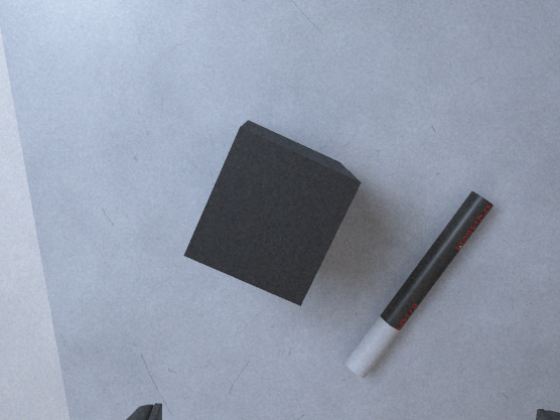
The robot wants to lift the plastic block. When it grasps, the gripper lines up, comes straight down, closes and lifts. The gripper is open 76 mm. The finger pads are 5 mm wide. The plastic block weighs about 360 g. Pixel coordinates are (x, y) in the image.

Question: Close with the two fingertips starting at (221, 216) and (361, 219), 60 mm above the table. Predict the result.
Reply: A finger hits the plastic block on the way in.
